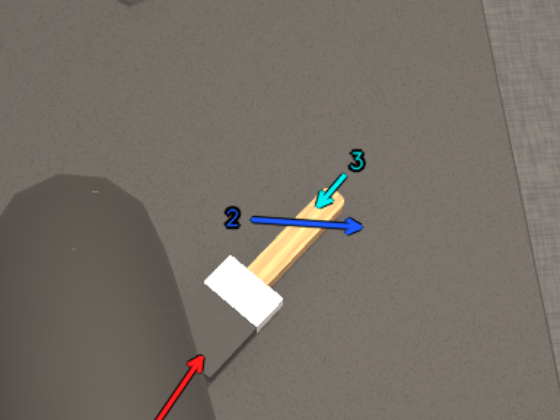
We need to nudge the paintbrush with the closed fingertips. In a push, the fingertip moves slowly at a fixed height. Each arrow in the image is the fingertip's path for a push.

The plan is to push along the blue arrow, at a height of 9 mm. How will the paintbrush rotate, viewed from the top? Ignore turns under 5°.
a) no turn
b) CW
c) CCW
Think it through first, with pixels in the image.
The push goes from (253, 219) to (359, 226).
In the image, it goes mostly right.
The center of mass is at (249, 288).
The push's line passes above the center of mass.
Pushing right, above the center of mass, turns it clockwise.
Answer: b
